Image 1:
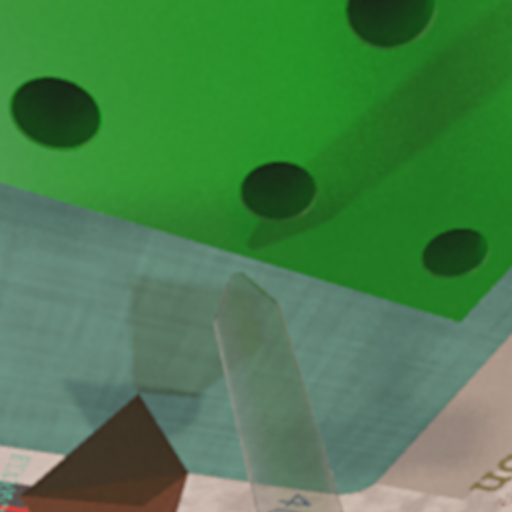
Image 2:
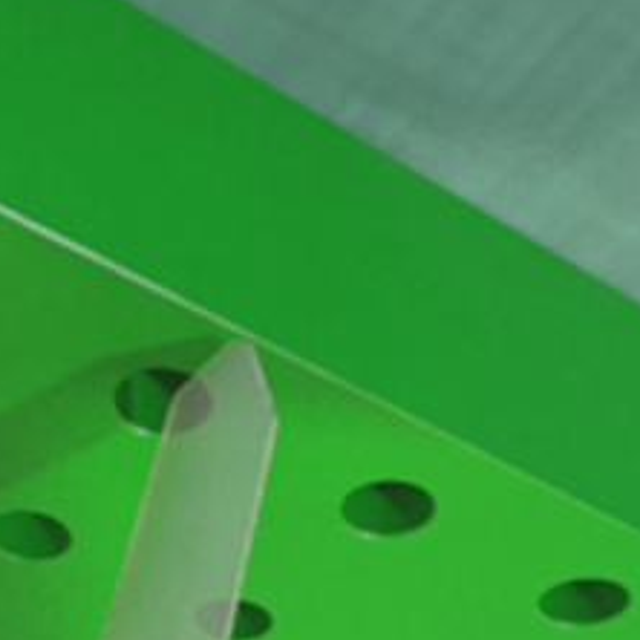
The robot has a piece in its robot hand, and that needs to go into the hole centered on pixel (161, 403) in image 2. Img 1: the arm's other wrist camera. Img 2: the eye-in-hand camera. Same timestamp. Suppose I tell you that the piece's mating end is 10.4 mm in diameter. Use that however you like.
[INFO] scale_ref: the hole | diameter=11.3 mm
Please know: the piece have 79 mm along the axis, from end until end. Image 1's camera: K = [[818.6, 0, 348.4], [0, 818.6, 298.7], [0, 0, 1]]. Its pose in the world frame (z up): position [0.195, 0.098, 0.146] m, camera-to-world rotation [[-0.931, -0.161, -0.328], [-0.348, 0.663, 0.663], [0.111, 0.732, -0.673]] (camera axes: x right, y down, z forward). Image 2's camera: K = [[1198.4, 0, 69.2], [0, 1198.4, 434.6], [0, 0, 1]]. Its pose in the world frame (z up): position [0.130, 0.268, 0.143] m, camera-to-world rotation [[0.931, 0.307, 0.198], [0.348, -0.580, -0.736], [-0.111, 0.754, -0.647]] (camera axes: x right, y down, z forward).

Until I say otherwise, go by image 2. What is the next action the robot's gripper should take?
Tilt the piece's tail end 9 degrees to the right, pivoting on its tip. Move the piece 8.2 mm to the left and 13.2 mm away from the viewer. Then push it straight in.
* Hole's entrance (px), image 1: (278, 192)
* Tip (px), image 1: (237, 277)
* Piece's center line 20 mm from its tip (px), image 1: (262, 371)
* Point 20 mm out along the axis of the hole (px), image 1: (286, 288)
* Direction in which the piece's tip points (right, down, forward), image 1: [-0.27, -0.69, 0.67]
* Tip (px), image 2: (241, 349)
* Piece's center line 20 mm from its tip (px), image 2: (201, 499)
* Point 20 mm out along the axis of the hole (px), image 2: (150, 545)
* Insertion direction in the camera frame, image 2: [0.11, -0.75, 0.65]
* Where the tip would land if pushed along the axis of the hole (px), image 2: (241, 323)
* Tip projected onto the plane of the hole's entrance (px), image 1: (236, 260)
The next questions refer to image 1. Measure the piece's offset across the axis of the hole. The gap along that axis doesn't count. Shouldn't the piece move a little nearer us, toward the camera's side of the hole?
Yes
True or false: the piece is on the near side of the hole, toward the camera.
False
